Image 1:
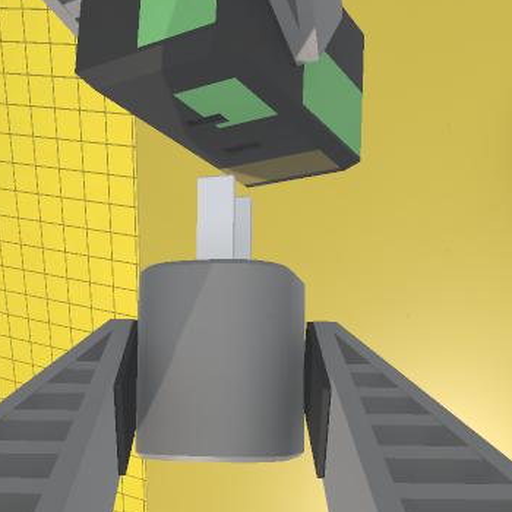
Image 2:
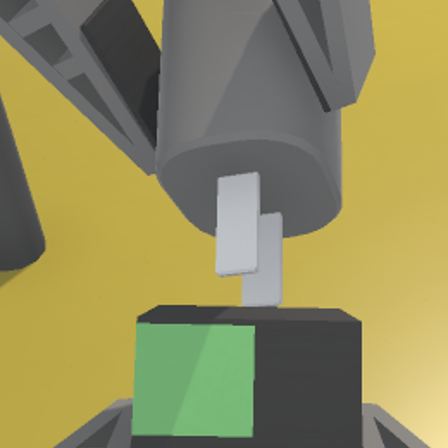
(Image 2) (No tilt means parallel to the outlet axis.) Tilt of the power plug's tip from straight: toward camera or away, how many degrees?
Toward, 4°

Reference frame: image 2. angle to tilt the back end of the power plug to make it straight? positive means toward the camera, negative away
+4°

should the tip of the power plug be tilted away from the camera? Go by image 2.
yes

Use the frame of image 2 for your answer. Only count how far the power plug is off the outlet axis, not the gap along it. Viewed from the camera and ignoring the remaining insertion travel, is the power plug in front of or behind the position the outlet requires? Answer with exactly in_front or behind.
in_front

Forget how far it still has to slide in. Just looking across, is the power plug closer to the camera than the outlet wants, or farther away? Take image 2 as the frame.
closer

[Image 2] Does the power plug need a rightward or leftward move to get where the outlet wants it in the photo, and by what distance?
Rightward, 1.5 mm

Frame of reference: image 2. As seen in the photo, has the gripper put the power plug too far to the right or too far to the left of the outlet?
It has put it too far to the left.

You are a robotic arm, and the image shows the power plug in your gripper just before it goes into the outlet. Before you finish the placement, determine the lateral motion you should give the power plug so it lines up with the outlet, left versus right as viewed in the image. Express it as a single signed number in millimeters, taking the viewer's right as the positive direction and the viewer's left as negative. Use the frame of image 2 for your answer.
+1.5 mm
